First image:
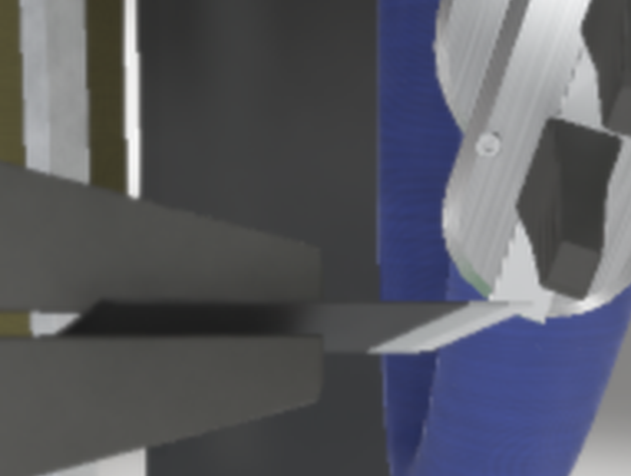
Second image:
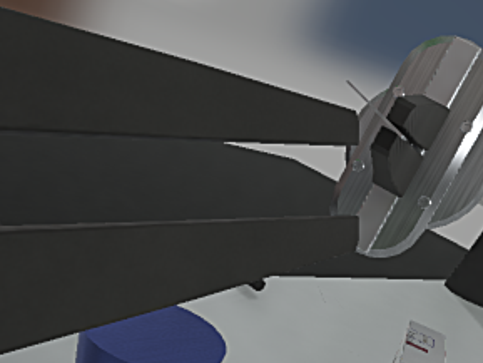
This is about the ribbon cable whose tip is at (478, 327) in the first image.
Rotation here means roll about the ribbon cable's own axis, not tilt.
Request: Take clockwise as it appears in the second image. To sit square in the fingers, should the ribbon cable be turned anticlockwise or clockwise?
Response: anticlockwise
